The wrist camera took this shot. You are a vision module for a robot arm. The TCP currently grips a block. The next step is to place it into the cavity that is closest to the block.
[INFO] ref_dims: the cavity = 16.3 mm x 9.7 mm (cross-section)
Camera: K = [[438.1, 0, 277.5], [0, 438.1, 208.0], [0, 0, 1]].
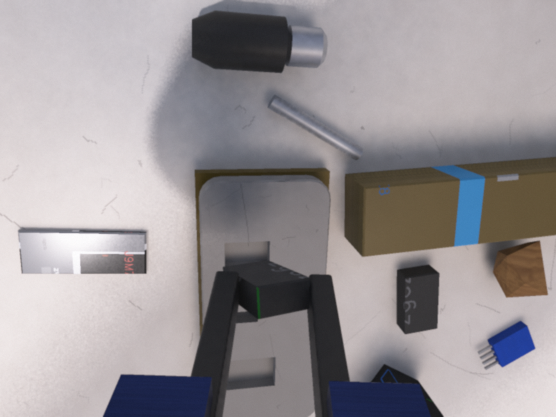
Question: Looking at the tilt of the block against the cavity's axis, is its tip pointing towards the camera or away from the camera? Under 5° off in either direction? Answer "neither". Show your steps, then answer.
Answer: Tip at [246, 276]
20 mm back along its center line: [273, 291]
If it were straight, that would be at [254, 309]
The difference has a component of 9.9 px towards the camera
At about 3.28 px/mm, that's 9.9 / 3.28 = 3.0 mm
Its tail end leans asin(3.0 / 20) = 9° that way, so its tip points away from the camera
So: away

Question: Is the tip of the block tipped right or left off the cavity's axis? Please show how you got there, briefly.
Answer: Tip at [246, 276]
20 mm back along its center line: [273, 291]
If it were straight, that would be at [254, 309]
The difference has a component of 22.9 px right
At about 3.74 px/mm, that's 22.9 / 3.74 = 6.1 mm
Its tail end leans asin(6.1 / 20) = 18° that way, so its tip points left
So: left

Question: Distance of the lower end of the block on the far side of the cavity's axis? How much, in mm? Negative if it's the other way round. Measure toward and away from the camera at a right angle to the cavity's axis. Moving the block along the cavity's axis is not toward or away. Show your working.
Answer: Tip at [246, 276], cavity at [247, 254]
Gap along the axis ≈ 22.5 mm
Pushed straight in, it lands at [239, 248]
Its miss has a component of 7.7 px towards the camera
Scale that way ≈ 2.55 px/mm
Offset = 7.7 / 2.55 = 3.0 mm
So: -3.0

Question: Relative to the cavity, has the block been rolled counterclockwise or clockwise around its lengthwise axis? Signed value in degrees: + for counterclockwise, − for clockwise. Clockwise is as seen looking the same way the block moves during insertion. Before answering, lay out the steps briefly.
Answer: Across its tip, its midline runs from [245, 264] to [246, 287]
Matched to the cavity, that would run from [245, 264] to [246, 288]
So it's rolled about 0°
So: 0

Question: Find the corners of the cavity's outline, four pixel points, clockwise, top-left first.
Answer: [224, 243], [269, 241], [269, 265], [224, 267]

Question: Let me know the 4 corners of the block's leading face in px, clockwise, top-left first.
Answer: [223, 267], [266, 261], [267, 284], [225, 291]

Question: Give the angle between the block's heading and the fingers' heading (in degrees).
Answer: 33°

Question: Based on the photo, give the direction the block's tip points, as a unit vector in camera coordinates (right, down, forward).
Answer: [-0.43, -0.06, 0.90]
